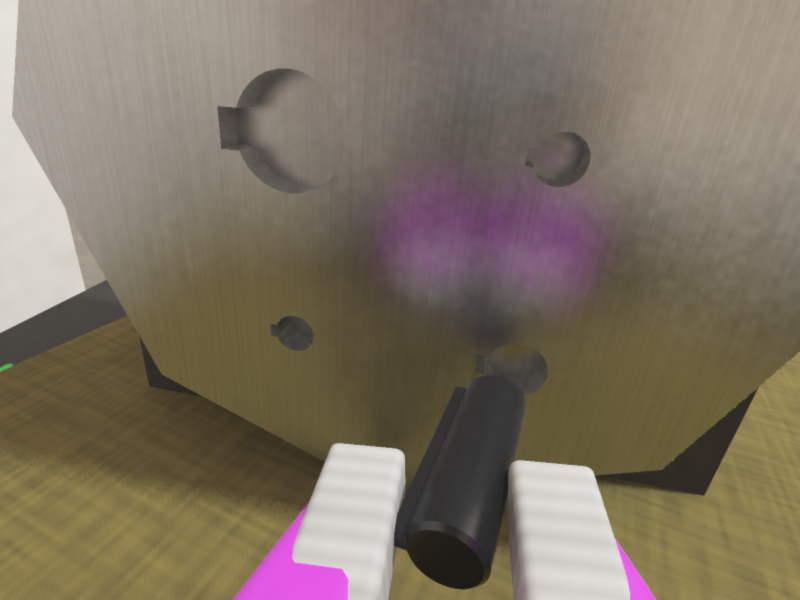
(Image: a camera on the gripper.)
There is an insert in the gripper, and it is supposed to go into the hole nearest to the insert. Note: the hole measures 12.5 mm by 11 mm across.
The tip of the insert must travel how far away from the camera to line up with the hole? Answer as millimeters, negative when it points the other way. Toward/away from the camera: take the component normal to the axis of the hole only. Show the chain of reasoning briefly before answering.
Tip at (495, 399), hole at (515, 370)
Gap along the axis ≈ 9.8 mm
Pushed straight in, it lands at (495, 365)
Its miss has a component of 5.5 px toward the camera
Scale that way ≈ 4.79 px/mm
Offset = 5.5 / 4.79 = 1.1 mm
Answer: 1.1

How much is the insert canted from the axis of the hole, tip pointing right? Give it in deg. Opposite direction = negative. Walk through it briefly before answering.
Tip at (495, 399)
20 mm back along its center line: (464, 496)
If it were straight, that would be at (496, 501)
The difference has a component of 31.9 px left
At about 8.48 px/mm, that's 31.9 / 8.48 = 3.8 mm
Its tail end leans asin(3.8 / 20) = 11° that way, so its tip points right
Answer: 11

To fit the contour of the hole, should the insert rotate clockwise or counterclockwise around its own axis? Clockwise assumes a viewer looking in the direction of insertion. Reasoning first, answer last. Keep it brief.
Across its tip, its midline runs from (465, 392) to (528, 406)
Matched to the hole, that would run from (465, 390) to (527, 408)
So it's rolled about 5° counterclockwise
Answer: clockwise

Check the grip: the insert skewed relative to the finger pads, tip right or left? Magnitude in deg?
right, 13 deg

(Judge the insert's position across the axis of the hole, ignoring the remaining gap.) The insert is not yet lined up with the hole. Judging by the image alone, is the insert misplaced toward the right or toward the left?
Toward the left

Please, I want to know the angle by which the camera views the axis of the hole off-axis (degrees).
33 deg

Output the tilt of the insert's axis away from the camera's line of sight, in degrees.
38 deg
